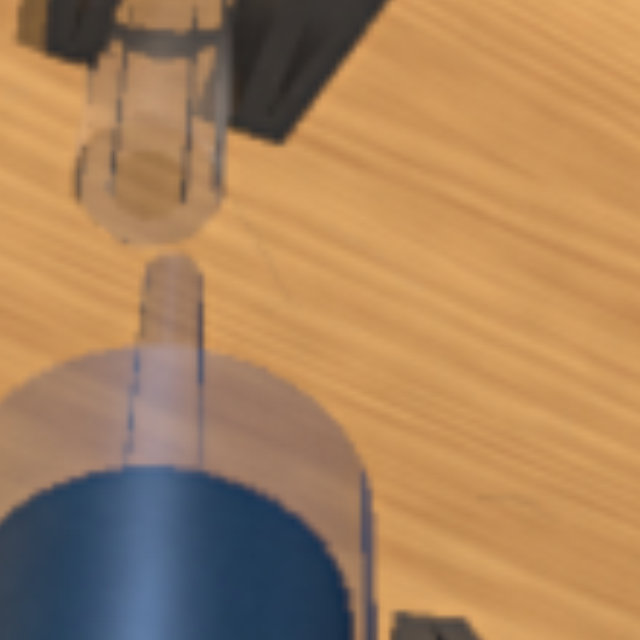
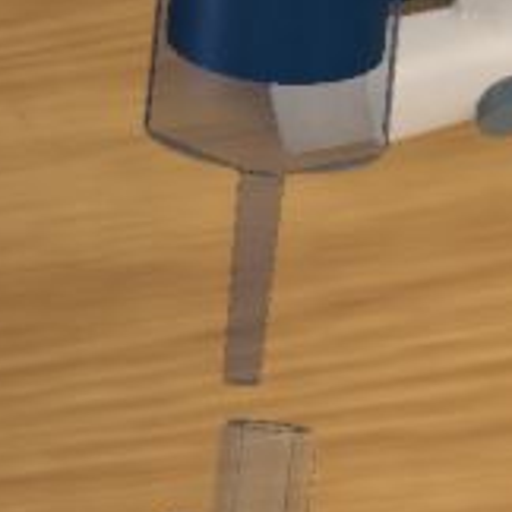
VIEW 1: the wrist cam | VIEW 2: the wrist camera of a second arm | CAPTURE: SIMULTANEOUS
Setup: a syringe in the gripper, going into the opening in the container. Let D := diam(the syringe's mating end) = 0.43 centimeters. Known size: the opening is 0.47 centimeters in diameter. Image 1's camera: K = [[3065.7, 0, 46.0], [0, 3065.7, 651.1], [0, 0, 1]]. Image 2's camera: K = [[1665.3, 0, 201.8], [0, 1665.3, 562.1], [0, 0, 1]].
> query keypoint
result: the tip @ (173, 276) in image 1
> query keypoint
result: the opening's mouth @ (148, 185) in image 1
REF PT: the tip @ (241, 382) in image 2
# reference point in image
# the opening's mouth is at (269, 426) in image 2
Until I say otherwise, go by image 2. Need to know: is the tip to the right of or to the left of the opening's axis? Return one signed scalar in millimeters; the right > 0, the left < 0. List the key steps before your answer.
Tip at (241, 382), opening at (269, 426)
Gap along the axis ≈ 4.0 mm
Pushed straight in, it lands at (235, 426)
Its miss has a component of 33.2 px to the left
Scale that way ≈ 10.94 px/mm
Offset = 33.2 / 10.94 = 3.0 mm
=> -3.0
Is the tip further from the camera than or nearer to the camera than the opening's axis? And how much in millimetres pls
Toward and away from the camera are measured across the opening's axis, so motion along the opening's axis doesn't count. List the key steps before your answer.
Image 2: tip at (241, 382), opening at (269, 426)
Image 1: tip at (173, 276), opening at (148, 185)
Let g be the gap along the axis, d the offset away from image 2's camera, and s the offset to the right in image 2
s ≈ -3.0 mm
In image 2 it looks 3.7 mm out along the axis: 0.99 g - 0.11 d = 3.7
In image 1 it looks 5.2 mm out along the axis: 0.51 g + 0.81 d - 0.29 s = 5.2
Solving: g = 4.0 mm, d = 2.8 mm
=> Further, 2.8 mm
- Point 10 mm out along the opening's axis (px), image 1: (140, 275)
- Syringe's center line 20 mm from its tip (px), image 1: (161, 483)
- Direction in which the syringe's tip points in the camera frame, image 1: [0.06, -0.65, 0.75]
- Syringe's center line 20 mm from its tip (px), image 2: (262, 170)
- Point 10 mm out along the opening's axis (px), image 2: (282, 317)
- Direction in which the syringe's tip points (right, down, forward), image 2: [-0.10, 0.99, -0.05]
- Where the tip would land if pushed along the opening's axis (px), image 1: (175, 240)
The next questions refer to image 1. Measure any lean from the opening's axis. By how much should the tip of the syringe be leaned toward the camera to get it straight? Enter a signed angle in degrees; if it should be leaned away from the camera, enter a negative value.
-2°
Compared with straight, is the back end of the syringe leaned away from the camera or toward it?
Away from the camera
